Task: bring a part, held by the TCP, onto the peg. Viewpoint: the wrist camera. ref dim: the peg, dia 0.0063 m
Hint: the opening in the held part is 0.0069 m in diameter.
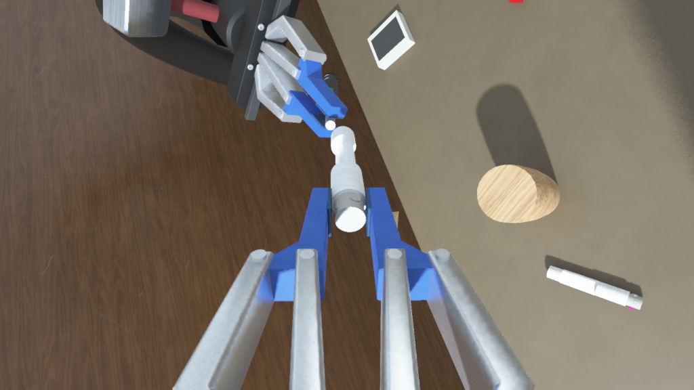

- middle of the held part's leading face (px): (342, 137)
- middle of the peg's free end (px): (330, 125)
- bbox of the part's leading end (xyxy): [331, 126, 354, 147]
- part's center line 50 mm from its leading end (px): (346, 176)
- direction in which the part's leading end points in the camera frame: [-0.05, -0.53, 0.84]
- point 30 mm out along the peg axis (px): (330, 144)
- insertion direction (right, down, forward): [-0.05, -0.53, 0.84]
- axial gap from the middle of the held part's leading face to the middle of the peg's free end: 16.2 mm
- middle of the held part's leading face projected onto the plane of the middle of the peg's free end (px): (341, 127)
